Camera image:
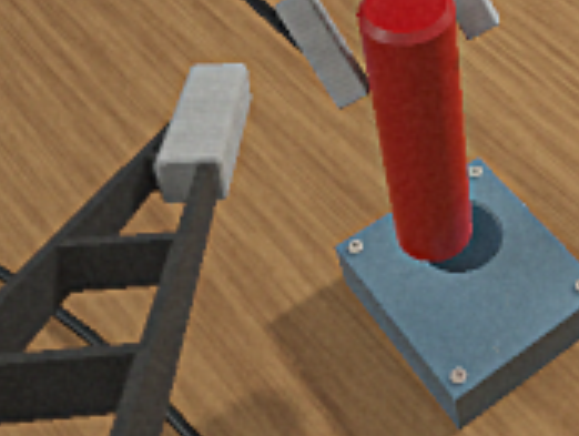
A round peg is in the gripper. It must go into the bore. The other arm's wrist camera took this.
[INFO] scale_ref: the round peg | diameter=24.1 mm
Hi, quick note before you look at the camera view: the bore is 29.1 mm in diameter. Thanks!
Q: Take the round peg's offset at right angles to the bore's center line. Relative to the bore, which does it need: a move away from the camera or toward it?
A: away
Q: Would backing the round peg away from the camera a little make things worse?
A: No
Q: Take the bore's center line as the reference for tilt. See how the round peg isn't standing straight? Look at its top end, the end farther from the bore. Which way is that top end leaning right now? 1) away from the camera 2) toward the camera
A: 1
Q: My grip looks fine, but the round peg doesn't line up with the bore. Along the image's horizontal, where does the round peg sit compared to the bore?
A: To the left of it.
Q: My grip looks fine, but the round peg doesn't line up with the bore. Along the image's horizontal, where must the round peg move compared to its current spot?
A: To the right of it.
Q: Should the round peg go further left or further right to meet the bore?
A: right
